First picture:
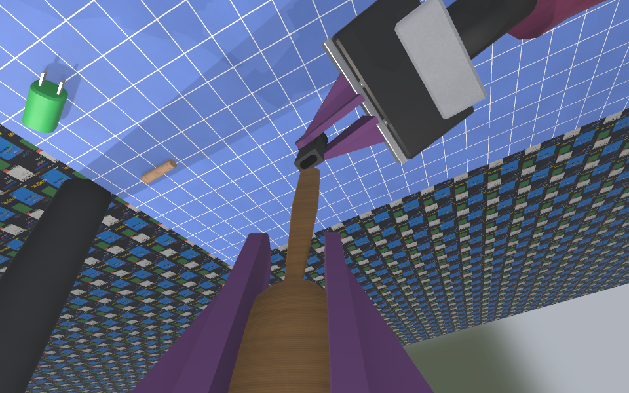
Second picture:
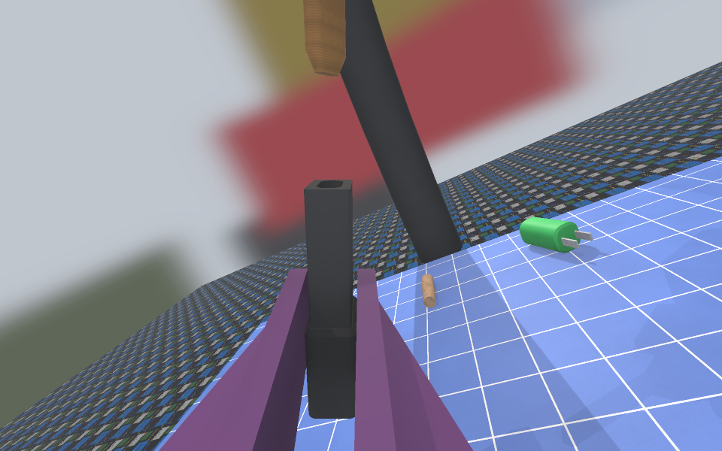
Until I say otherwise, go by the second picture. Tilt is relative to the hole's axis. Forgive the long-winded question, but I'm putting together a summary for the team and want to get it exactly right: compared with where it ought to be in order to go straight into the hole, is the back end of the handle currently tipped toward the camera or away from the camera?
Toward
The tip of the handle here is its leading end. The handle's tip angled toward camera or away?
away
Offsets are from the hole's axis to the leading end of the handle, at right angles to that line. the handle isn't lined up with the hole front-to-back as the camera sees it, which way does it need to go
back, away from the camera
